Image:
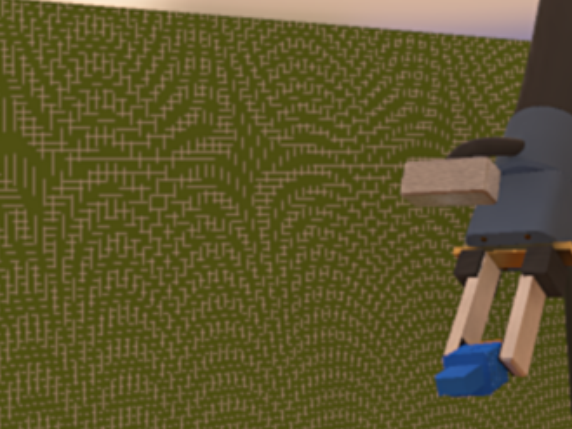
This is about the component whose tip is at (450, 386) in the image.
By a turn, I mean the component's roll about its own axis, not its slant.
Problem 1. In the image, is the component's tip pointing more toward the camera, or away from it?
Toward
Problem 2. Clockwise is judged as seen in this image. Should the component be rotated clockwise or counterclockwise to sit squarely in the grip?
Clockwise
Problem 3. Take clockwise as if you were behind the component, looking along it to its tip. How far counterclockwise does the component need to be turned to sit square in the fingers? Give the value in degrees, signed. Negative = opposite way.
5
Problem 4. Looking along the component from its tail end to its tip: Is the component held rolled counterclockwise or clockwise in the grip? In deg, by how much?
5° clockwise
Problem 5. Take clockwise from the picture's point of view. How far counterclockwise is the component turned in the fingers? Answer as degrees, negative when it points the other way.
5
